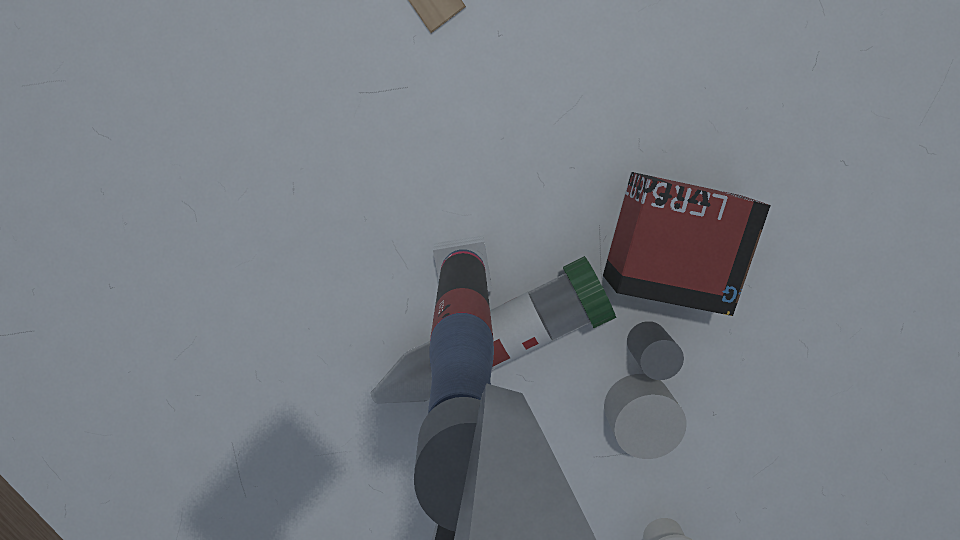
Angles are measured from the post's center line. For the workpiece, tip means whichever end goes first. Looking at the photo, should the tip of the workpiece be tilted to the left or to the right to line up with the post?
To the right.
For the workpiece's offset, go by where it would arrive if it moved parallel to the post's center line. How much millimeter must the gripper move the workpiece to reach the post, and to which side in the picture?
1 mm to the left
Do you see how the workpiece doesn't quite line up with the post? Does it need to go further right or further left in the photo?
It needs to go further left.
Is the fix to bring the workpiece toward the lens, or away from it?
Away from the lens, 1 mm.
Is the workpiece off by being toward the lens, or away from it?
Toward the lens, 1 mm.
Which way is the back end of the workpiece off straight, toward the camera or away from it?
Toward the camera, by 16°.
